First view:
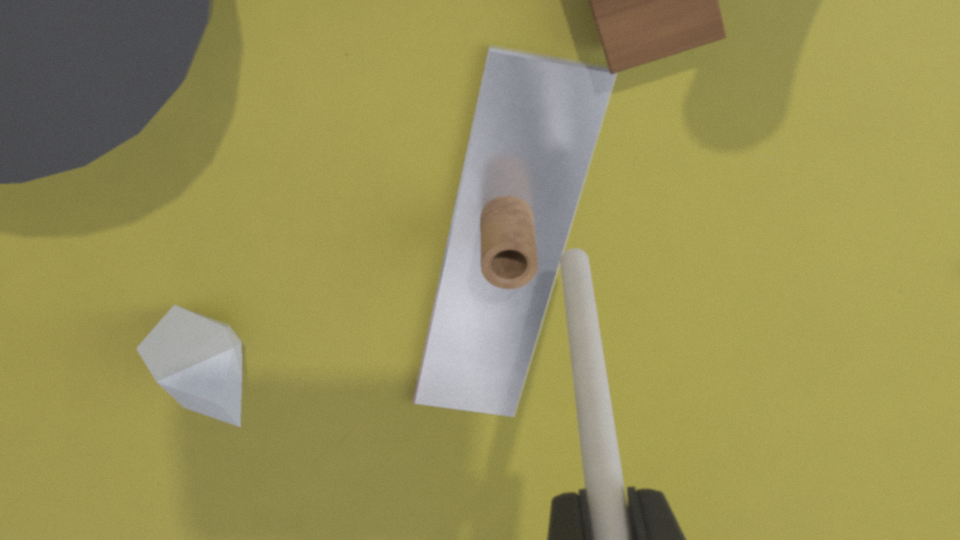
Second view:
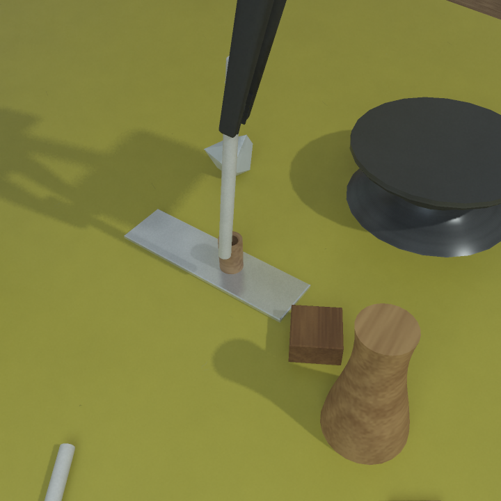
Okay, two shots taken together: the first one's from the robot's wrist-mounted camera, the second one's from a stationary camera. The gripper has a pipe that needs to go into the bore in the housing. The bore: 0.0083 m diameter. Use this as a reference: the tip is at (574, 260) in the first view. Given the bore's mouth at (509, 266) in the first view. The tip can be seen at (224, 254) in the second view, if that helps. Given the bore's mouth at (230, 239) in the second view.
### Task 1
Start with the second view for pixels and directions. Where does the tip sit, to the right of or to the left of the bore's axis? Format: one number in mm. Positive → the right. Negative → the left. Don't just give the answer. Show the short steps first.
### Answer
Tip at (224, 254), bore at (230, 239)
Gap along the axis ≈ 3.5 mm
Pushed straight in, it lands at (225, 259)
Its miss has a component of 6.3 px to the left
Scale that way ≈ 1.94 px/mm
Offset = 6.3 / 1.94 = 3.2 mm
So: -3.2
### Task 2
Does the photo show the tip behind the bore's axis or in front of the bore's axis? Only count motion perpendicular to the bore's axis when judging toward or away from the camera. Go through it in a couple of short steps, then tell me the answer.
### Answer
The second view: tip at (224, 254), bore at (230, 239)
The first view: tip at (574, 260), bore at (509, 266)
Let g be the gap along the axis, d the offset away from the second view's camera, and s the offset to the right in the second view
s ≈ -3.2 mm
In the second view it looks -7.5 mm out along the axis: 0.73 g + 0.69 d + 0.01 s = -7.5
In the first view it looks 14.5 mm across the axis (right is positive): -0.9 d - 0.43 s = 14.5
Solving: g = 3.6 mm, d = -14.6 mm
So: in front
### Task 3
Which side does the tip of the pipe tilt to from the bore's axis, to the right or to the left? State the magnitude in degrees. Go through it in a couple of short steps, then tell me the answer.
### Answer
Tip at (224, 254)
50 mm back along its center line: (228, 176)
If it were straight, that would be at (219, 174)
The difference has a component of 9.1 px to the right
At about 2.27 px/mm, that's 9.1 / 2.27 = 4.0 mm
Its back end leans asin(4.0 / 50) = 5° that way, so its tip points to the left
So: left, 5°
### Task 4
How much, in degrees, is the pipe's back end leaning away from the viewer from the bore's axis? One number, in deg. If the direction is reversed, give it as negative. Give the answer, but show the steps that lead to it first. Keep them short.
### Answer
If it were straight, the pipe would be seen about 45° from end-on
It's seen about 44° from end-on
Its back end leans 45 - 44 = 1° toward the viewer, so its tip points away from the viewer
So: -1
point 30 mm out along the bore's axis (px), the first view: (513, 353)
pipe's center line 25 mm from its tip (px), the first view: (582, 325)
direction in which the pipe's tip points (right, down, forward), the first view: [0.00, -0.52, 0.85]
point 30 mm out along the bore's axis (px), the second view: (227, 194)
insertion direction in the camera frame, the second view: [0.01, 0.71, 0.70]
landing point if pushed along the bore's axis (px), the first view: (573, 251)
